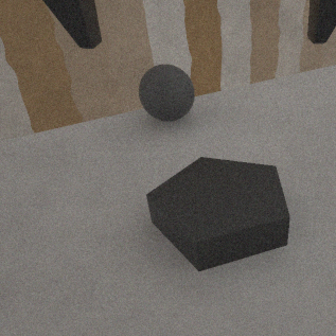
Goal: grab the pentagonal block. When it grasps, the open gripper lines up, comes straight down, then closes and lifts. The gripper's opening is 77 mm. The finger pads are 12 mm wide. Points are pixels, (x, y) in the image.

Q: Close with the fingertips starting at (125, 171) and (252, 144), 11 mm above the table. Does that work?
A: No
